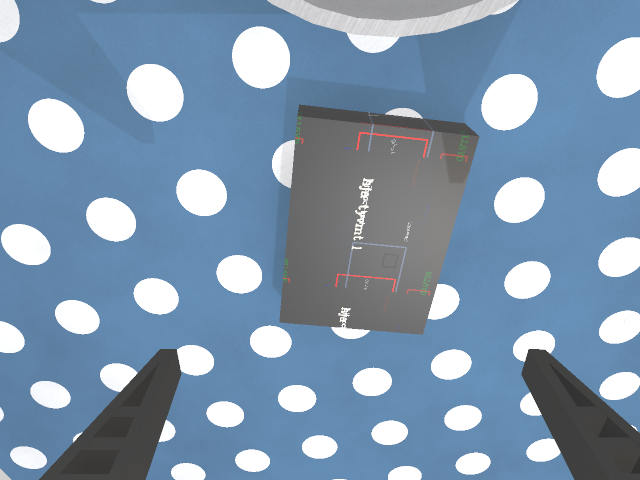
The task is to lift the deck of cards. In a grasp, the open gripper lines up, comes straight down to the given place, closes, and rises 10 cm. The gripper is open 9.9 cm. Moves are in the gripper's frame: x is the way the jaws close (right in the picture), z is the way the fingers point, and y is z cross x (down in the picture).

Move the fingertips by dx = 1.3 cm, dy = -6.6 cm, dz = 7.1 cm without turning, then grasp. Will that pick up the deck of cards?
No.

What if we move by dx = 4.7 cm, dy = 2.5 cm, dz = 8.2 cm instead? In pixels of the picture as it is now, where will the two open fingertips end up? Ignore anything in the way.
[334, 276] and [544, 276]

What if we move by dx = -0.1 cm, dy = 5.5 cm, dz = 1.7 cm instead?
[210, 437] and [472, 437]

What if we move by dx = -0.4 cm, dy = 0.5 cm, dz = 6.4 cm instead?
[213, 260] and [451, 260]

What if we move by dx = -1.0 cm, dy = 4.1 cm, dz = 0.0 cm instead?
[167, 454] and [468, 453]
